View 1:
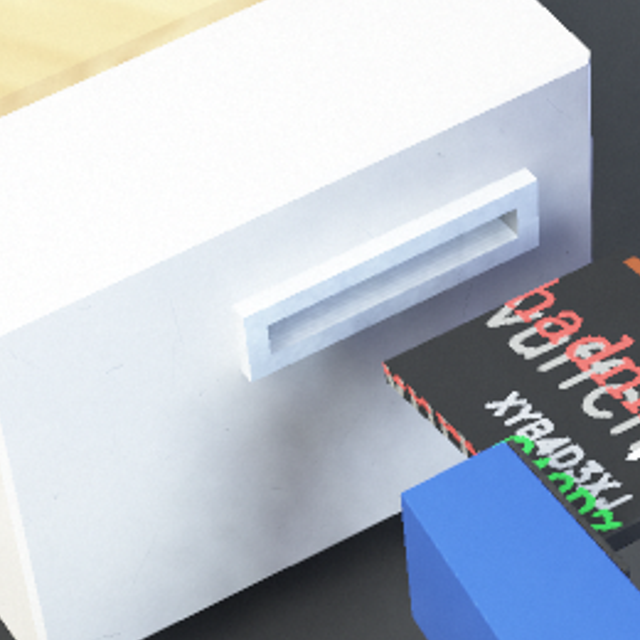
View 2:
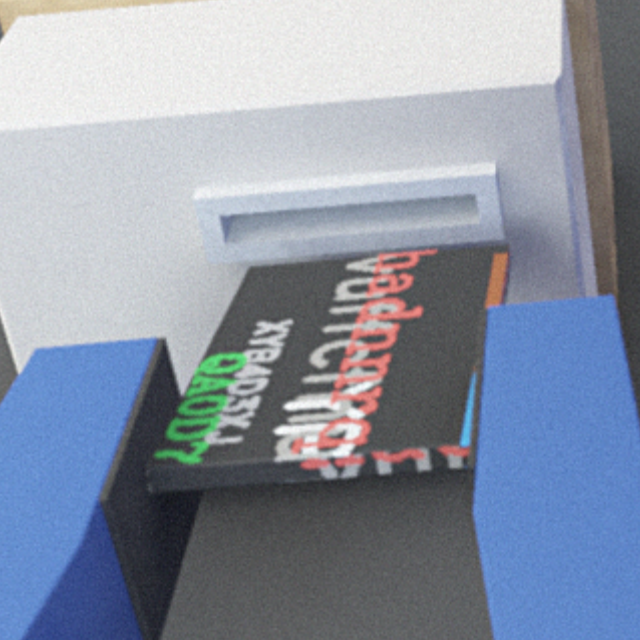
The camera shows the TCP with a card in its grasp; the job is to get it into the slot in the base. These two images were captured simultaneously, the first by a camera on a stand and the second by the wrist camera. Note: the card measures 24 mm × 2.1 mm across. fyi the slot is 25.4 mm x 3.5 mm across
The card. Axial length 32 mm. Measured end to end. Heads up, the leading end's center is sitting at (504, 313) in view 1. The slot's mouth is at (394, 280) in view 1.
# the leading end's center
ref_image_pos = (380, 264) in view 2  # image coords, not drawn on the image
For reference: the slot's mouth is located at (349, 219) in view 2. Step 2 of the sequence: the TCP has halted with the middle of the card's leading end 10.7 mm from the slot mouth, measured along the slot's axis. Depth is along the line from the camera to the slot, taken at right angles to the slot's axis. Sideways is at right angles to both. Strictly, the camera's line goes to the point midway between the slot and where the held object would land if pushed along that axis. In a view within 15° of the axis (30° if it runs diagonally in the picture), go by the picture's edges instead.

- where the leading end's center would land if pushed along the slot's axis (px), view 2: (392, 197)
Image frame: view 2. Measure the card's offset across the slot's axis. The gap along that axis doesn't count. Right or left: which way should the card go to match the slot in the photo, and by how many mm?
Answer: Left, 3.7 mm
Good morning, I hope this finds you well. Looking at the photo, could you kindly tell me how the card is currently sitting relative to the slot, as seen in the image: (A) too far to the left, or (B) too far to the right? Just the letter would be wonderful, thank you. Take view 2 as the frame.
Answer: B
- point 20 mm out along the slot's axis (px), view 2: (319, 354)
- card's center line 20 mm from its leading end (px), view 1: (631, 421)
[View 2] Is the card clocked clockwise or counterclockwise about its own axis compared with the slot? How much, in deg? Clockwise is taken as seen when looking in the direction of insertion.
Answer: counterclockwise, 1 deg
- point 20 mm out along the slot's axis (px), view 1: (519, 417)
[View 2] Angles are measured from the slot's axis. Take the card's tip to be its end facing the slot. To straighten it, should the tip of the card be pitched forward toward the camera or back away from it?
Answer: The tip should be pitched forward toward the camera.
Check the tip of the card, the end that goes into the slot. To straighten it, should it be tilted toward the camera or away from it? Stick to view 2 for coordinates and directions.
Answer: Toward the camera
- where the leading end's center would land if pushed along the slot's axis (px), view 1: (438, 242)
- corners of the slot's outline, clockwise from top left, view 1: (267, 325), (517, 207), (518, 237), (270, 354)
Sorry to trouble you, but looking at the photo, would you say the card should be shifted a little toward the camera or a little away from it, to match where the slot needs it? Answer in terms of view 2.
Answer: away
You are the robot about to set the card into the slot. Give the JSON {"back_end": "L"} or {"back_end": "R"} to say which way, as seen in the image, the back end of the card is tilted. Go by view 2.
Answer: {"back_end": "L"}
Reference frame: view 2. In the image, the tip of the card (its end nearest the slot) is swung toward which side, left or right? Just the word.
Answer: right
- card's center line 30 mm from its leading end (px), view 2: (317, 452)
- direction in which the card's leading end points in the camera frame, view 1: [-0.45, -0.52, 0.73]
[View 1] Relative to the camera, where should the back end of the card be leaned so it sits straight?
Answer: Away from the camera
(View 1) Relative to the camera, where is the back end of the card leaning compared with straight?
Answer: Toward the camera
